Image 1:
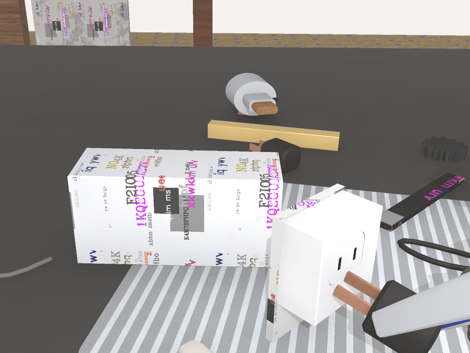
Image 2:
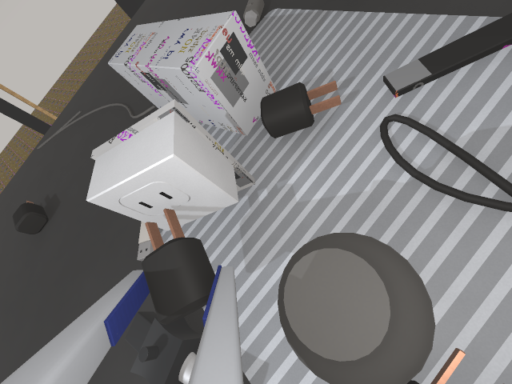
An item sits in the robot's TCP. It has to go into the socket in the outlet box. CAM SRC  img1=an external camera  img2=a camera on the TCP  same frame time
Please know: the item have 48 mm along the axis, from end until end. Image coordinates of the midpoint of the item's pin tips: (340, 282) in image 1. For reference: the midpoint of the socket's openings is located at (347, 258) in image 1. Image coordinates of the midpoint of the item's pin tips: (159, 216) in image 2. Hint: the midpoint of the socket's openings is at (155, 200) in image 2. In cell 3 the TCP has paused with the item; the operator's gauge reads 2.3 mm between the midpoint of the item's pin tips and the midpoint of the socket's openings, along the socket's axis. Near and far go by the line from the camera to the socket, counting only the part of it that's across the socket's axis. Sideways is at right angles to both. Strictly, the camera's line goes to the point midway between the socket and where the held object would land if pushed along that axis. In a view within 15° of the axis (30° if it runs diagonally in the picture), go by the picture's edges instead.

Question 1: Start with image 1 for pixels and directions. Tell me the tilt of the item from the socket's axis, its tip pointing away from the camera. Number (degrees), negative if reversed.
-19

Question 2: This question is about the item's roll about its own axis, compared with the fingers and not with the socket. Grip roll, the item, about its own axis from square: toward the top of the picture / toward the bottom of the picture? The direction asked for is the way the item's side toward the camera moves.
down

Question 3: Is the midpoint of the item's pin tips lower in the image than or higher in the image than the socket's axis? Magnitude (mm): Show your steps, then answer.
Tip at (340, 282), socket at (347, 258)
Gap along the axis ≈ 2.3 mm
Pushed straight in, it lands at (336, 280)
Its miss has a component of 24.2 px toward the bottom of the picture
Scale that way ≈ 2.07 px/mm
Offset = 24.2 / 2.07 = 11.7 mm
=> 11.7 mm lower

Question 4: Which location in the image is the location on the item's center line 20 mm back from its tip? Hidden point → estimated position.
(378, 305)

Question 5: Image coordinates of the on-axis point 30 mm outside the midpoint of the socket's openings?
(402, 286)

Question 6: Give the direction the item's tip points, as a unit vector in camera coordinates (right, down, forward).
[-0.81, -0.46, 0.36]

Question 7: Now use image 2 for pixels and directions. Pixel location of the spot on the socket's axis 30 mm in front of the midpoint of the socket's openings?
(151, 264)

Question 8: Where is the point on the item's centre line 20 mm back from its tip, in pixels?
(172, 252)

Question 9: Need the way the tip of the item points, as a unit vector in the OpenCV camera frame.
[-0.45, -0.82, 0.36]

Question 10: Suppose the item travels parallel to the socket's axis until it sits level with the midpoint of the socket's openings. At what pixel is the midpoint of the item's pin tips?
(159, 212)
